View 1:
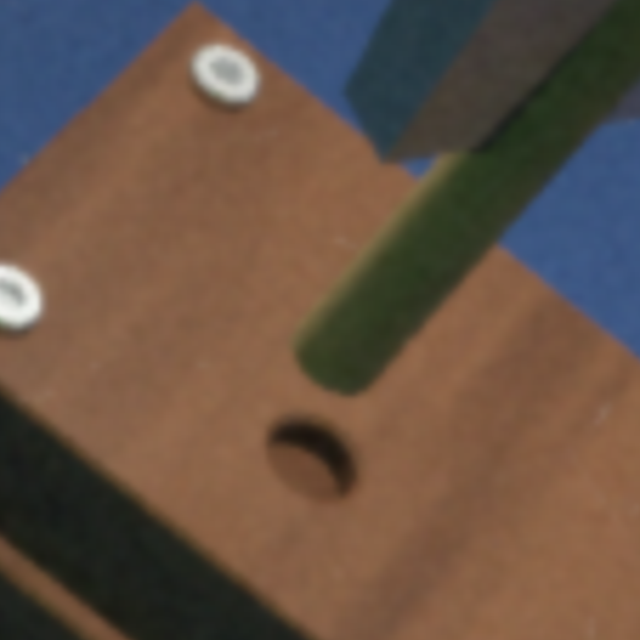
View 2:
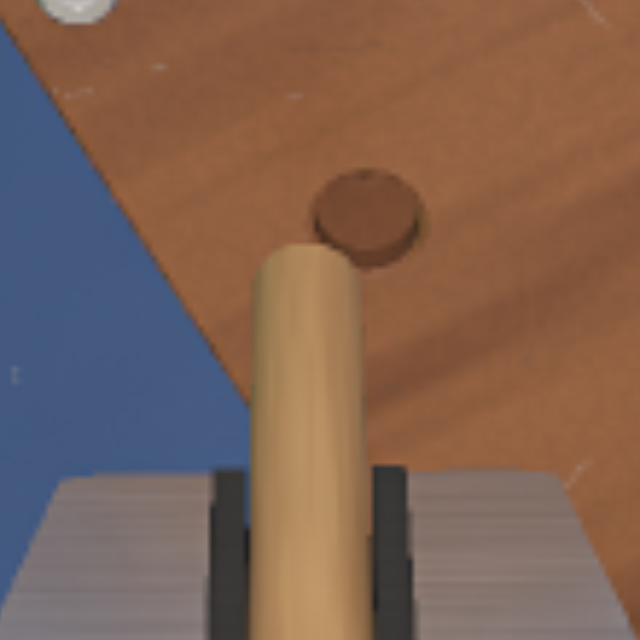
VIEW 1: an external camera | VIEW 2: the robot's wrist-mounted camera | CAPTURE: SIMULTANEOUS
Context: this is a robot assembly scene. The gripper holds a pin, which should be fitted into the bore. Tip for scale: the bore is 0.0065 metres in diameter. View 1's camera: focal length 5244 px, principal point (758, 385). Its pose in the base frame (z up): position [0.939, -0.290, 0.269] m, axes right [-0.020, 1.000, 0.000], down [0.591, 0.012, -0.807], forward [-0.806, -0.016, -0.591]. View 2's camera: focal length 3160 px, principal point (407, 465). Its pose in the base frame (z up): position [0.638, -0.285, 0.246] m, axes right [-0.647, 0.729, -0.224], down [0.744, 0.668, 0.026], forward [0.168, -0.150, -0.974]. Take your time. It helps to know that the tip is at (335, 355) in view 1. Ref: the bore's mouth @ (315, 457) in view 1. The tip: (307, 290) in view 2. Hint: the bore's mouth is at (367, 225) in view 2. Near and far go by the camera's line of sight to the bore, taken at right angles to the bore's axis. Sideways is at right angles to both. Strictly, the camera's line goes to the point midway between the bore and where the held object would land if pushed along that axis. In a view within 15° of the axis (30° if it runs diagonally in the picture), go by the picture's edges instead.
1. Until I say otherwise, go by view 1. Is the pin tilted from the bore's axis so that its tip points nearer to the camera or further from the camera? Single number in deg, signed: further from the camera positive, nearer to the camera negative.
1
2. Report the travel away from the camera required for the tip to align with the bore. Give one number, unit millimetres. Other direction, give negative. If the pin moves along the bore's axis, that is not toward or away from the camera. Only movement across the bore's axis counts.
2.4
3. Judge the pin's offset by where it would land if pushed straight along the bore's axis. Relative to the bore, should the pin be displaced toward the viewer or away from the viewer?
Away from the viewer
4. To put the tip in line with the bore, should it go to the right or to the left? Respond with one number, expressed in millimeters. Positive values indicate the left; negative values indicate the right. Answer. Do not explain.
-3.0
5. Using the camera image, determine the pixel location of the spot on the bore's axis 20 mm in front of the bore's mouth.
(445, 284)
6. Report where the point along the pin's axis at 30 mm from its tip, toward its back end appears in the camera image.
(557, 96)
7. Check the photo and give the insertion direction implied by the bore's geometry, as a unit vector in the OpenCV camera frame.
[-0.47, 0.56, 0.68]
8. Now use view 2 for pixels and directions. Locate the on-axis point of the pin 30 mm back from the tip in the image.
(310, 587)
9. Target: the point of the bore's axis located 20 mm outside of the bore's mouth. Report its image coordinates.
(372, 379)
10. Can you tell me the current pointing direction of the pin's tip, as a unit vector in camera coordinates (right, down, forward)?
[-0.03, -0.54, 0.84]
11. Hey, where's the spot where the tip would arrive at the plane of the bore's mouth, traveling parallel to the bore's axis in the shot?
(307, 206)
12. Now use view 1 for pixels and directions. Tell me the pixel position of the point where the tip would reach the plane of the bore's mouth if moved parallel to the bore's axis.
(263, 452)
